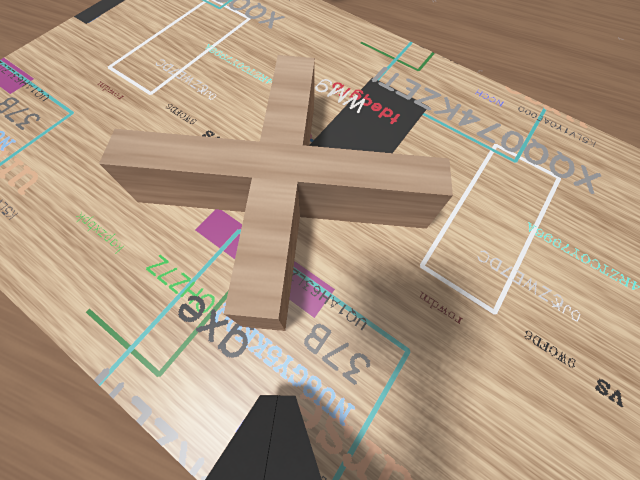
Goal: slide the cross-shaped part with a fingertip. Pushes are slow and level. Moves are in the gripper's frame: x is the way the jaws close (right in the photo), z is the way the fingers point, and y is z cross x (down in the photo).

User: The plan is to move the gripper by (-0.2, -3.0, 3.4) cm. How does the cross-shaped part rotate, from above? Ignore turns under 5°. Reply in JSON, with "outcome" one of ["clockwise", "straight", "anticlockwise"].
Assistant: {"outcome": "straight"}

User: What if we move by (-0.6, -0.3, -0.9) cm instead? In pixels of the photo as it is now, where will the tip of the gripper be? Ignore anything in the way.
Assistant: (253, 427)

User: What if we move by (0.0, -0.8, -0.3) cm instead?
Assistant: (276, 398)
